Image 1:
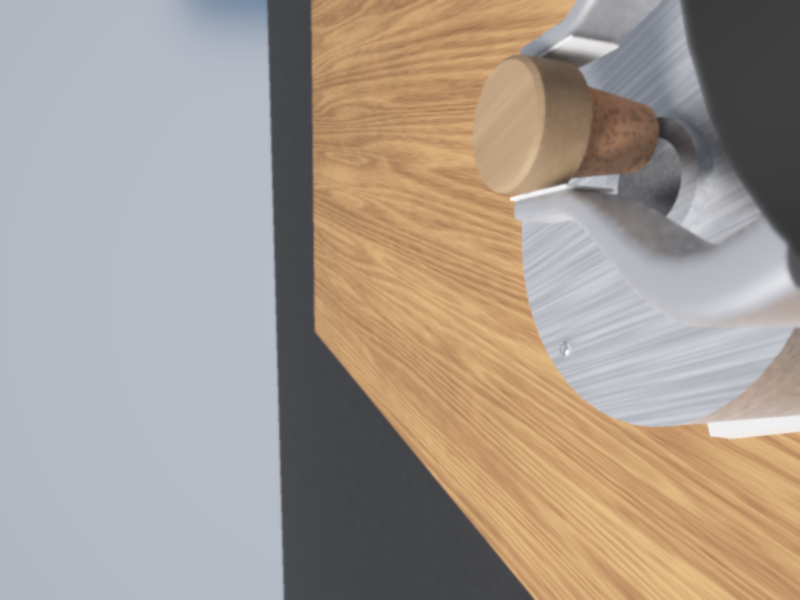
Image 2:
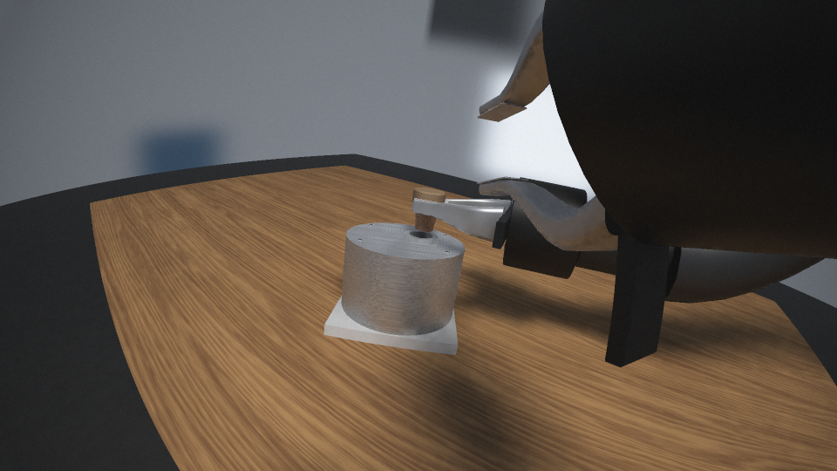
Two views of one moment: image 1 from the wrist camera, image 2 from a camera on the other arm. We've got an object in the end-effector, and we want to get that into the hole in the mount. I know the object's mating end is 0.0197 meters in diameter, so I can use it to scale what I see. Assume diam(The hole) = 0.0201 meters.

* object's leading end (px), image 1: (633, 138)
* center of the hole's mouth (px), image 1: (647, 183)
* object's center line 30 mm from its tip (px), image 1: (519, 126)
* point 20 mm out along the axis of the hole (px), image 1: (572, 176)
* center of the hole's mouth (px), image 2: (421, 234)
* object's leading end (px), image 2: (423, 229)
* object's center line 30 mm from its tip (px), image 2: (429, 195)
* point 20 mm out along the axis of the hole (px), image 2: (424, 211)
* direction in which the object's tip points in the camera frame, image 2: [-0.15, 0.95, 0.28]
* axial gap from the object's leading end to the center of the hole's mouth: 2.7 mm
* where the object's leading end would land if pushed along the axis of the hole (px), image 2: (423, 232)
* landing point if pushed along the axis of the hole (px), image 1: (643, 140)
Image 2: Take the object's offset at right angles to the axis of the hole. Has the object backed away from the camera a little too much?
Yes
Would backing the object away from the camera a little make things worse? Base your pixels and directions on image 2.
Yes
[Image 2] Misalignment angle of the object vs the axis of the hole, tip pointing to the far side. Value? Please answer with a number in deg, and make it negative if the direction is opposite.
+1.3
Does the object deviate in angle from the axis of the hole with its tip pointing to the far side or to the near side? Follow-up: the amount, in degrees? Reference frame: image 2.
far side, 1.3 deg
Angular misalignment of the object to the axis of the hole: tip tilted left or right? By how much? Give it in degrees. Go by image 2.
left, 0.9 deg
